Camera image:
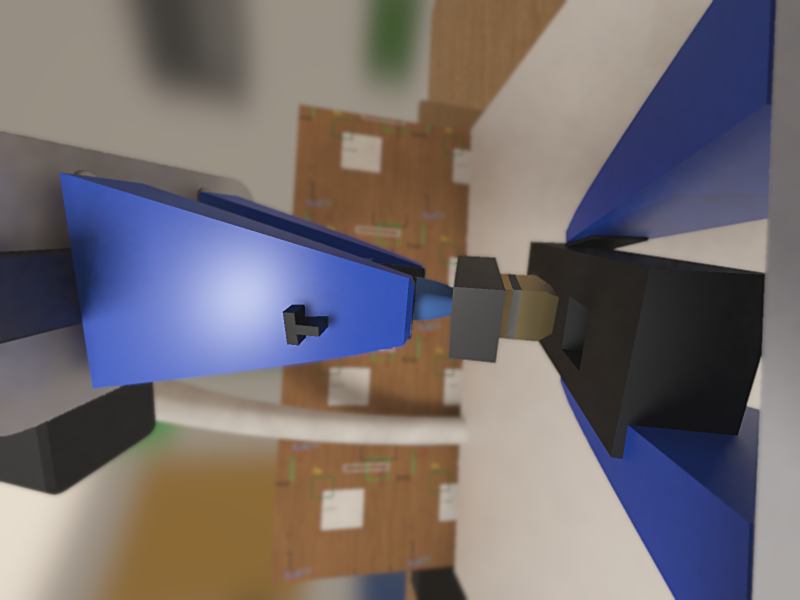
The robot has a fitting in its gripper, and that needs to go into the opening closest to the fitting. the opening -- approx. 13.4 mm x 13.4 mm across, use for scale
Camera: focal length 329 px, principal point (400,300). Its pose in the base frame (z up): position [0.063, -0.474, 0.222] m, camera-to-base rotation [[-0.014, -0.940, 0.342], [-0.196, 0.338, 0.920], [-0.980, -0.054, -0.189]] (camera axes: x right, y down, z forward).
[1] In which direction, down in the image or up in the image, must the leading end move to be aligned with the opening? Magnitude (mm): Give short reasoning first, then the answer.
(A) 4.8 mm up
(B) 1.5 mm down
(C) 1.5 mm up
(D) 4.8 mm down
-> Leading end at (550,308), opening at (574,331)
Gap along the axis ≈ 5.1 mm
Pushed straight in, it lands at (574,310)
Its miss has a component of 21.2 px up in the image
Scale that way ≈ 4.43 px/mm
Offset = 21.2 / 4.43 = 4.8 mm
Answer: D

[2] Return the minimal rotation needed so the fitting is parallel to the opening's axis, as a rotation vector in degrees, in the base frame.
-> [0, 0, 0]

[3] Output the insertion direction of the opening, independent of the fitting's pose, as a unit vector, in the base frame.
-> [-0.15, -0.33, -0.93]

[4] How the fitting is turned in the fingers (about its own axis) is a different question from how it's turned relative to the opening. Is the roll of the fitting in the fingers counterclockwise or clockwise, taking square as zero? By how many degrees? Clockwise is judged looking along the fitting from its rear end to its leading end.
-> Clockwise, 9°

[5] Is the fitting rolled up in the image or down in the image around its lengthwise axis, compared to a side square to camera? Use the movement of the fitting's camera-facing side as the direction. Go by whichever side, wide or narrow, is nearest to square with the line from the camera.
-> Down

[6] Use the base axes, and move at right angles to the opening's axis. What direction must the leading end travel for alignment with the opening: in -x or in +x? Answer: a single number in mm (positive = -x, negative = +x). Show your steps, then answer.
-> Move down in the image ≈ 4.8 mm, along [-0.94, 0.33, 0.03]
Move away from the camera ≈ -0.5 mm, along [0.30, 0.88, -0.36]
x: 4.8 × -0.94 + -0.5 × 0.3 = -4.7 mm
Answer: +4.7

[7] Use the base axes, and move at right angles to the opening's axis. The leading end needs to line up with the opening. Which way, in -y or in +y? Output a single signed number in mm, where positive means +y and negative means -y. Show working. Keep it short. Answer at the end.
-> Move down in the image ≈ 4.8 mm, along [-0.94, 0.33, 0.03]
Move away from the camera ≈ -0.5 mm, along [0.30, 0.88, -0.36]
y: 4.8 × 0.33 + -0.5 × 0.88 = 1.1 mm
Answer: +1.1

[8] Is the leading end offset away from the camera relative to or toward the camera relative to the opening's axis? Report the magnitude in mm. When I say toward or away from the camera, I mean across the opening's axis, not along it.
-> Away, 0.5 mm

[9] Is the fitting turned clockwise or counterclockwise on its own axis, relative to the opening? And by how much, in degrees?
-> Clockwise, 9°

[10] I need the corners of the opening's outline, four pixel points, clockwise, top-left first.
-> (569,296), (589,309), (579,371), (561,348)

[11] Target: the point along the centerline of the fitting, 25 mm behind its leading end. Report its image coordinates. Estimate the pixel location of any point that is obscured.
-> (441,299)

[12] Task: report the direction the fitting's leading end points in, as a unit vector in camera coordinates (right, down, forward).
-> [0.98, 0.08, -0.18]

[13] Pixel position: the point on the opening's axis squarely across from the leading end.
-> (550,329)

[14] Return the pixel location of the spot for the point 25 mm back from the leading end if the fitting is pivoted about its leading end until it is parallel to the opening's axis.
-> (441,299)
